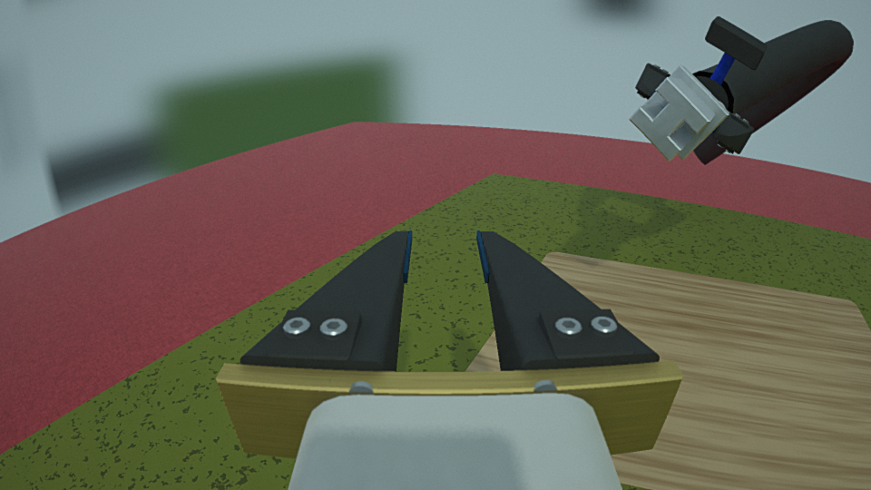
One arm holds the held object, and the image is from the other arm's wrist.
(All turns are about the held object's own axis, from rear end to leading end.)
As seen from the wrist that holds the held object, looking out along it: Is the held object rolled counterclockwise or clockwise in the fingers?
counterclockwise
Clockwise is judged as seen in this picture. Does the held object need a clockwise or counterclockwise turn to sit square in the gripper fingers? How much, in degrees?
counterclockwise, 15°
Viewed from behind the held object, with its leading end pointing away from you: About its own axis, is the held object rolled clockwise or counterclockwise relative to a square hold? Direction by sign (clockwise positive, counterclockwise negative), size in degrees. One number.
-15
